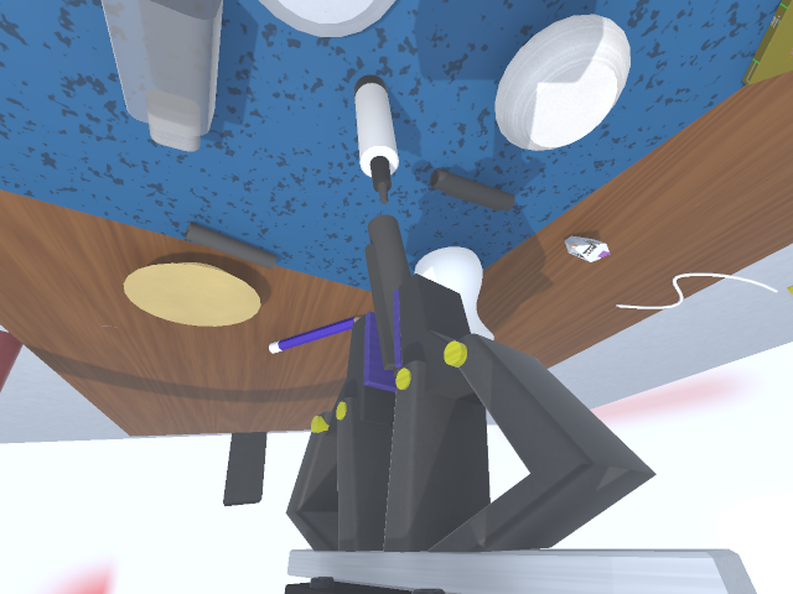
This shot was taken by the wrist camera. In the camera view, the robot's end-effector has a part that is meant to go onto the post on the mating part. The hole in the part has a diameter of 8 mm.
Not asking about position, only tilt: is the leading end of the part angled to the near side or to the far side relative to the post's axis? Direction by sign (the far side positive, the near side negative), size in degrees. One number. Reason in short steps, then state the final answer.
If it were straight, the part would be seen about 47° from end-on
It's seen about 45° from end-on
Its back end leans 47 - 45 = 2° to the near side, so its leading end points to the far side
=> 2
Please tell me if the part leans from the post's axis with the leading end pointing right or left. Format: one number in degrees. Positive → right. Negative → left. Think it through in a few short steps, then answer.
Leading end at (382, 225)
20 mm back along its center line: (392, 269)
If it were straight, that would be at (388, 271)
The difference has a component of 4.1 px right
At about 3.07 px/mm, that's 4.1 / 3.07 = 1.3 mm
Its back end leans asin(1.3 / 20) = 4° that way, so its leading end points left
=> -4
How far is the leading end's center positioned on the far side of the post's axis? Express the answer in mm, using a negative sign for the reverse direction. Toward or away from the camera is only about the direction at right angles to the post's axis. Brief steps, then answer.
Leading end at (382, 225), post at (384, 202)
Gap along the axis ≈ 6.7 mm
Pushed straight on, it lands at (381, 212)
Its miss has a component of 9.6 px to the far side
Scale that way ≈ 2.04 px/mm
Offset = 9.6 / 2.04 = 4.7 mm
=> 4.7
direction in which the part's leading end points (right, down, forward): [-0.17, -0.82, 0.55]
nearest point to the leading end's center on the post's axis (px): (386, 215)
